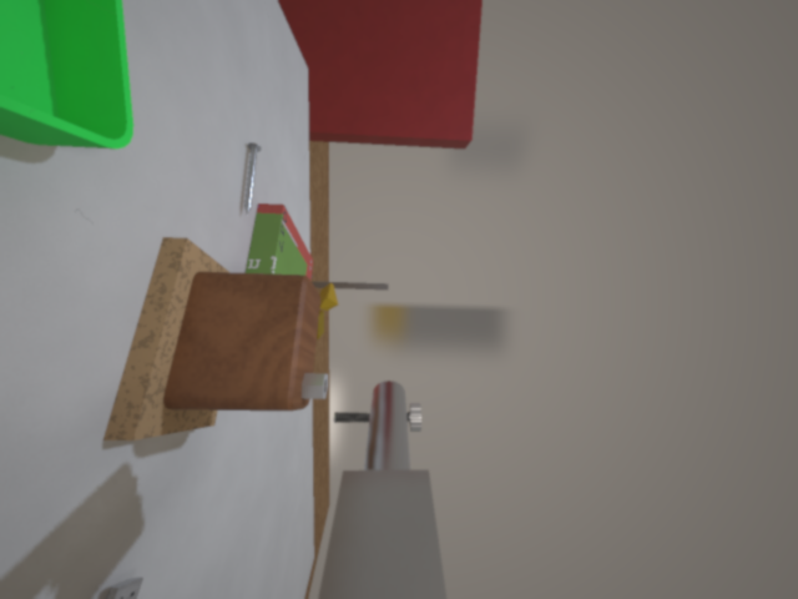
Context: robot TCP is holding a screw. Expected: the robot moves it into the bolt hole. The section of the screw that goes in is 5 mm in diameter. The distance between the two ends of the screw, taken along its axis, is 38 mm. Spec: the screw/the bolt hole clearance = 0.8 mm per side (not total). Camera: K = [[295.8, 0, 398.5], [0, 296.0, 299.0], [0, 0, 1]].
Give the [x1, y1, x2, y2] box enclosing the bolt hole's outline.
[324, 379, 326, 392]

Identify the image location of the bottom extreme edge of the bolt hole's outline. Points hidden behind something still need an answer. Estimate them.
(324, 392)

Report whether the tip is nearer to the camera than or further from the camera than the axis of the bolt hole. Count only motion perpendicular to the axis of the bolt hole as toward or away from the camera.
Nearer

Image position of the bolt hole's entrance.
(325, 386)

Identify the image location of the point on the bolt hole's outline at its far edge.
(326, 386)

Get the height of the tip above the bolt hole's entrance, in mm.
8.6 mm

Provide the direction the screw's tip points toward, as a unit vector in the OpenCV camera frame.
[-1.00, -0.01, -0.02]

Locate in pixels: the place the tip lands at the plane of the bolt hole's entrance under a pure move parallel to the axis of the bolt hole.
(315, 417)

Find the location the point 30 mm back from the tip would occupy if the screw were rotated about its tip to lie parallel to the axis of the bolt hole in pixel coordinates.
(402, 418)

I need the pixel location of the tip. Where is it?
(334, 417)

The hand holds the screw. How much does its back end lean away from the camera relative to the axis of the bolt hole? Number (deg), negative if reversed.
-1

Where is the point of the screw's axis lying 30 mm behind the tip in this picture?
(402, 417)

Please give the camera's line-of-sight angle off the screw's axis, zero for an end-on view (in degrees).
80°
